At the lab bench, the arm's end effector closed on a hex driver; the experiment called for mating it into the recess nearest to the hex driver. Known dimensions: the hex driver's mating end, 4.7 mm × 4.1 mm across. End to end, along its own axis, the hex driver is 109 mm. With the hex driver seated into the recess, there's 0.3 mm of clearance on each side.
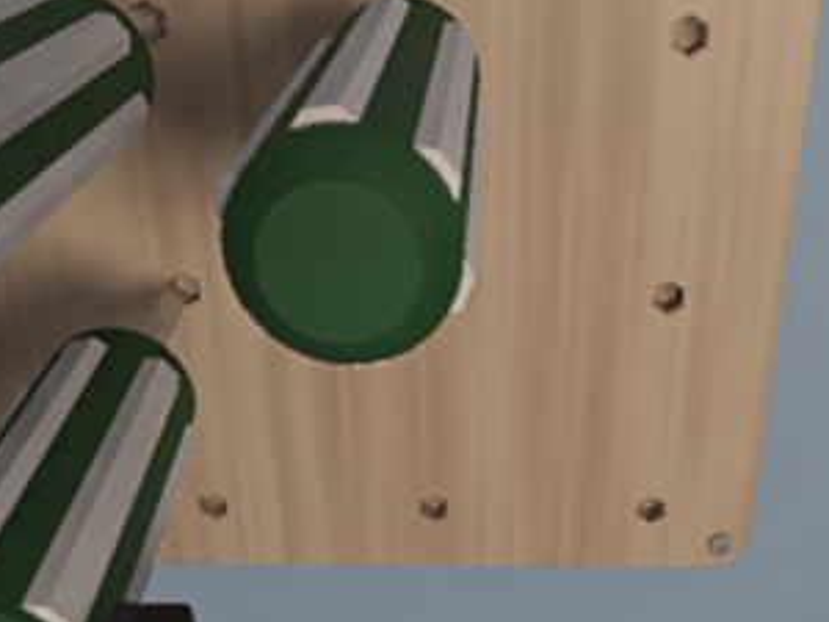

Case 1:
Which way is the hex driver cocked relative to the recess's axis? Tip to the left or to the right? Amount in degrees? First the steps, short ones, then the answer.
Tip at (168, 304)
50 mm back along its center line: (104, 429)
If it were straight, that would be at (70, 454)
The difference has a component of 38.2 px to the right
At about 8.58 px/mm, that's 38.2 / 8.58 = 4.5 mm
Its tail end leans asin(4.5 / 50) = 5° that way, so its tip points to the left
Answer: 5 degrees left

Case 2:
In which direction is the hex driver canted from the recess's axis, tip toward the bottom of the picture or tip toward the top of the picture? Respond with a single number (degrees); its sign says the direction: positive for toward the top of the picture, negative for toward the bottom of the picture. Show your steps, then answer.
Tip at (168, 304)
50 mm back along its center line: (104, 429)
If it were straight, that would be at (70, 454)
The difference has a component of 23.2 px toward the top of the picture
At about 7.85 px/mm, that's 23.2 / 7.85 = 3.0 mm
Its tail end leans asin(3.0 / 50) = 3° that way, so its tip points toward the bottom of the picture
Answer: -3

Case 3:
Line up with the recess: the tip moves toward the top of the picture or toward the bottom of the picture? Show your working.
Tip at (168, 304), recess at (183, 291)
Gap along the axis ≈ 9.7 mm
Pushed straight in, it lands at (182, 282)
Its miss has a component of 8.2 px toward the top of the picture
Scale that way ≈ 6.16 px/mm
Offset = 8.2 / 6.16 = 1.3 mm
Answer: down

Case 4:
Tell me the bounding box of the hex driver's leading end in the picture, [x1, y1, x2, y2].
[153, 290, 182, 318]

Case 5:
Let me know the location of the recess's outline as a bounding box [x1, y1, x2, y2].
[167, 275, 198, 306]

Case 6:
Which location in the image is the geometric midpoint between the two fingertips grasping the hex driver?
(5, 617)

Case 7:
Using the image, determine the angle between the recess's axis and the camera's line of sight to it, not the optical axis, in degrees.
24

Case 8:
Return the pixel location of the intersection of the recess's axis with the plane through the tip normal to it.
(169, 312)
